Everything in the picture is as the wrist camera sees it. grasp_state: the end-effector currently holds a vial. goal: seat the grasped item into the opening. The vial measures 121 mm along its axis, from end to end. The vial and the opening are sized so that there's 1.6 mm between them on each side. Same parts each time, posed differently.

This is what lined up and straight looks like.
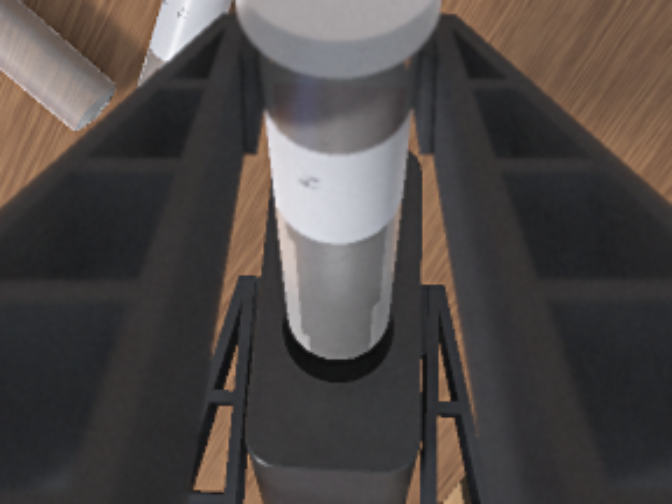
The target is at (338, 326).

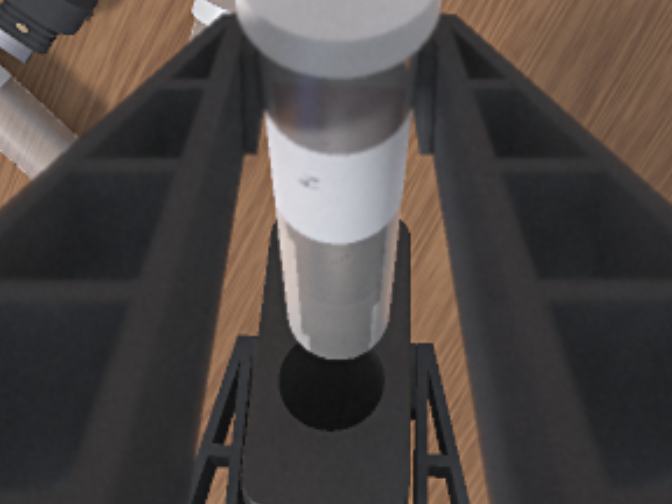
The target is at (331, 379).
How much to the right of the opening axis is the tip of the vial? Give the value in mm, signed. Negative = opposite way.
+2.0
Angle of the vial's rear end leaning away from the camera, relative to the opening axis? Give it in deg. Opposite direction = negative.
-9
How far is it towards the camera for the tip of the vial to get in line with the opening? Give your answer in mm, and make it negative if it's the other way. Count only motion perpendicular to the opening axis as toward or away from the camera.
+1.4

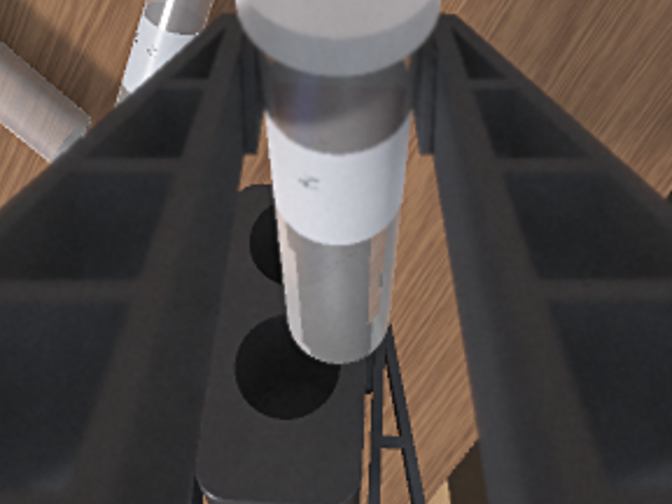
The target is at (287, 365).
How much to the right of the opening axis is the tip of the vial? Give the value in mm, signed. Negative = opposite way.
+12.8
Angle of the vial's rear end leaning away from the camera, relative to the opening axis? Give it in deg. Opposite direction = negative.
0
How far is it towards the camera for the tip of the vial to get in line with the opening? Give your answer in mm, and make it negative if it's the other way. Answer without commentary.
+1.0

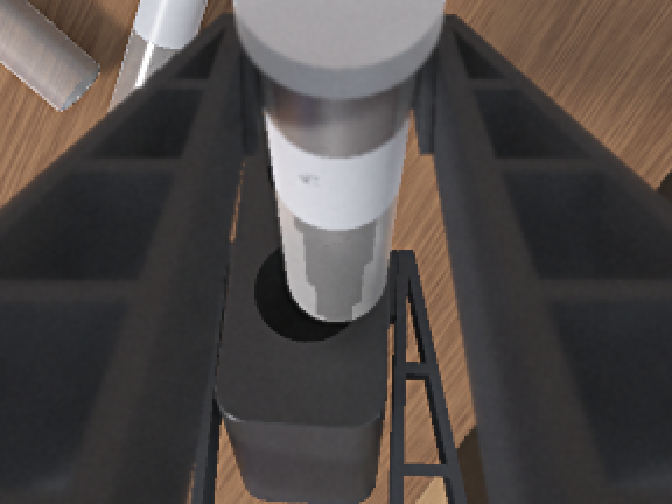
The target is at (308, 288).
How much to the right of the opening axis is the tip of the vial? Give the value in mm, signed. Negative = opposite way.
+6.8
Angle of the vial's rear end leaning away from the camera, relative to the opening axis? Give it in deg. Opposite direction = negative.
-6
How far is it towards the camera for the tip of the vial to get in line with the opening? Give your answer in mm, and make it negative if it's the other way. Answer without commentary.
-0.8

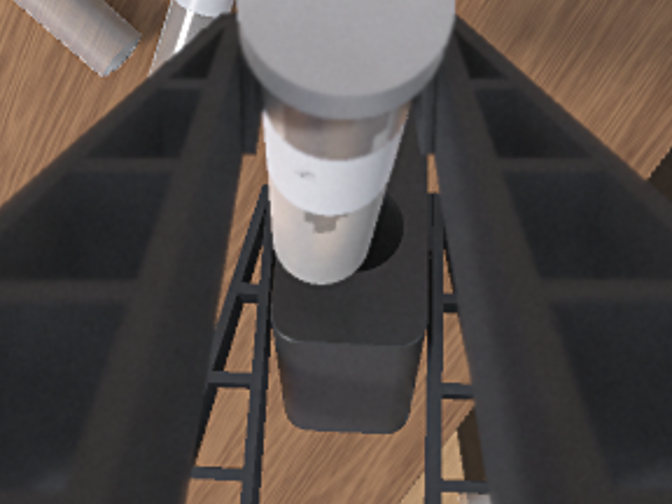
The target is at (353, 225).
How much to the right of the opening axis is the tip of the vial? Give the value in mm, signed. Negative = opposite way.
-8.0
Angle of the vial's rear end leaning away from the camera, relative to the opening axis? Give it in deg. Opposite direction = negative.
-11
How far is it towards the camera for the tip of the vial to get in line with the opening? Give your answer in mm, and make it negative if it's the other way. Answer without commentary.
-12.8

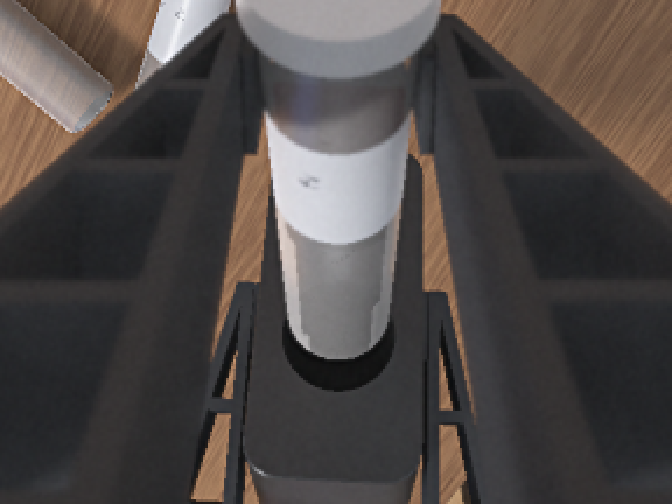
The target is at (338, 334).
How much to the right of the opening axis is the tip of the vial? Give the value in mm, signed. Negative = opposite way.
-0.1
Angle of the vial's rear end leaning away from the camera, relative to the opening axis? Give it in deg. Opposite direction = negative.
0
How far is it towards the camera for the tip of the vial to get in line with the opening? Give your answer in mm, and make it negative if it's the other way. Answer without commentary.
+2.7

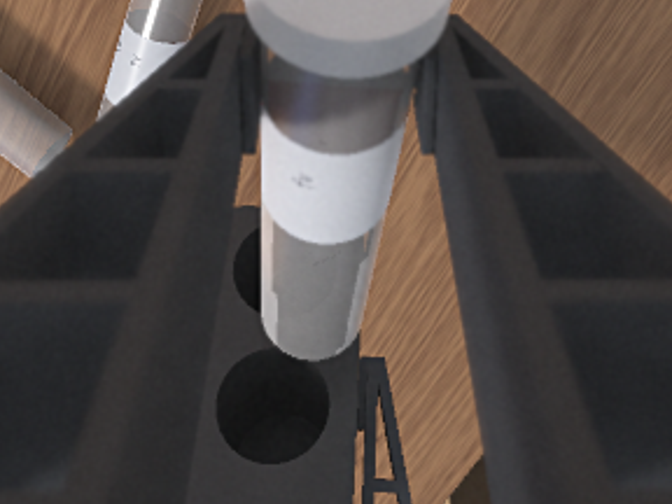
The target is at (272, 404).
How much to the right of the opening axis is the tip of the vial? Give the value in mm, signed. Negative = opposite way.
+11.4
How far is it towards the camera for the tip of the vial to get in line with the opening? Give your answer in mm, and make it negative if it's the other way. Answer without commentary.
+14.4

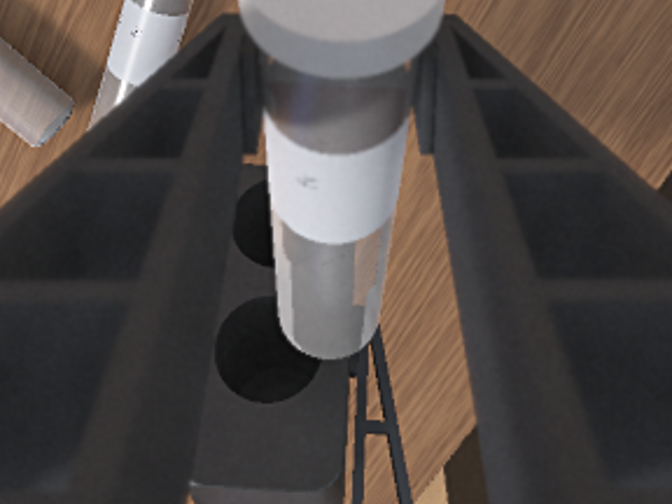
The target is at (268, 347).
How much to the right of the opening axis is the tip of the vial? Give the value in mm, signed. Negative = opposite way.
+14.9
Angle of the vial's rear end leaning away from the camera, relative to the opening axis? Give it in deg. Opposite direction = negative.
0
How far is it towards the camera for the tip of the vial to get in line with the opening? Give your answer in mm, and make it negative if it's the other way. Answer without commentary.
+0.2
